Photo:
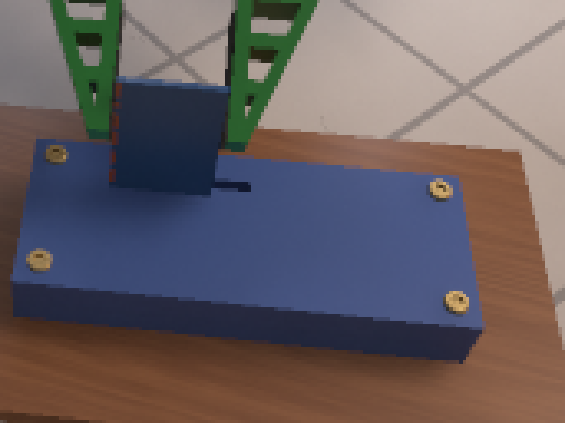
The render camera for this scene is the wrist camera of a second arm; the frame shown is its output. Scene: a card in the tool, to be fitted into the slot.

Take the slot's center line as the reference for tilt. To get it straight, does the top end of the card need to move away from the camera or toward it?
Toward

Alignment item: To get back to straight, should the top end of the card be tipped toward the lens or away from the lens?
The top end should be tipped 7° toward the lens.

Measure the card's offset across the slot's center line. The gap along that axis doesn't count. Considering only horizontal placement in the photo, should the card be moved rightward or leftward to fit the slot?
It should be moved rightward.

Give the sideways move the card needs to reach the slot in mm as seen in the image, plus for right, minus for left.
+9.1 mm

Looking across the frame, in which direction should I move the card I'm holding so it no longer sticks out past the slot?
To the right.

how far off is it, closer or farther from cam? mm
closer, 5.1 mm

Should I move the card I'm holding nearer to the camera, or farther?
I should move it farther.
